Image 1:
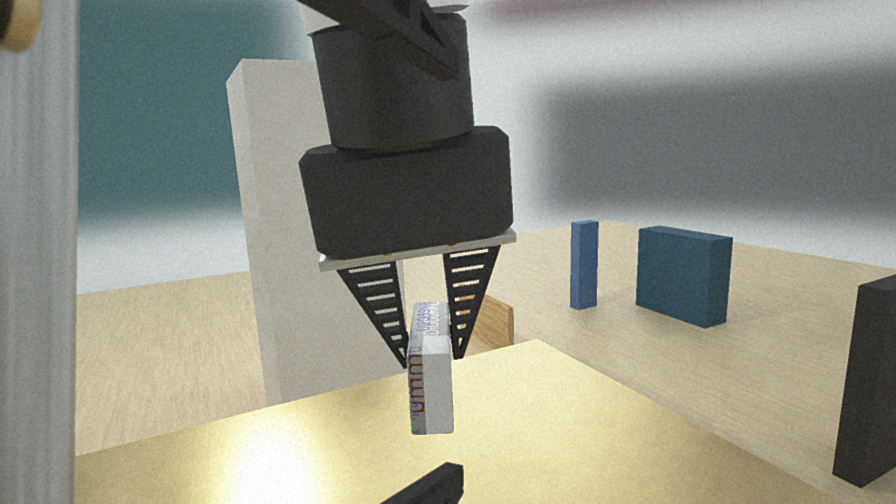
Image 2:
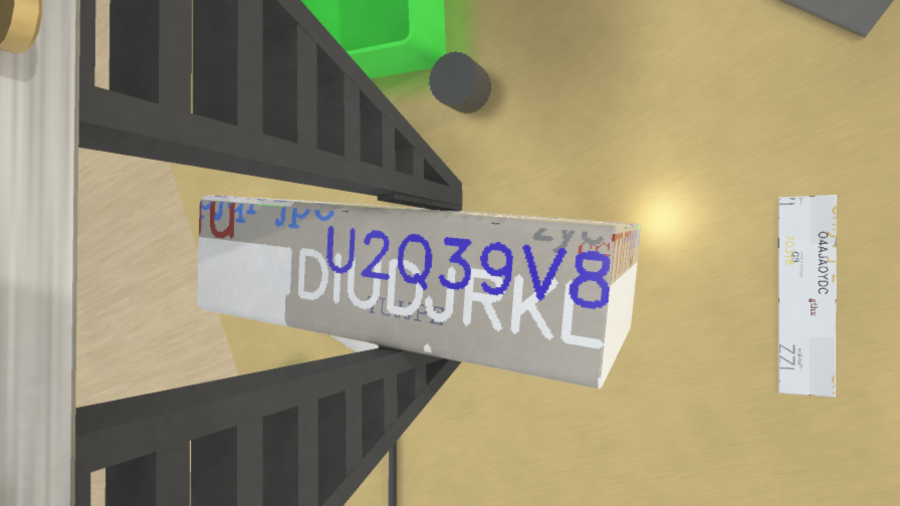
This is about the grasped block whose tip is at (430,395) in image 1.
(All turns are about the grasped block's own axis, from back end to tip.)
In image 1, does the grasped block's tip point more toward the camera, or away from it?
Toward
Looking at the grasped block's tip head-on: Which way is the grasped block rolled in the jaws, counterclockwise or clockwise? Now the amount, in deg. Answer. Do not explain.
5° clockwise
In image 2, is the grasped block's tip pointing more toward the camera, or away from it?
Away
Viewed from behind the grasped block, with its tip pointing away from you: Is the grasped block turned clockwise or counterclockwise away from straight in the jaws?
Counterclockwise
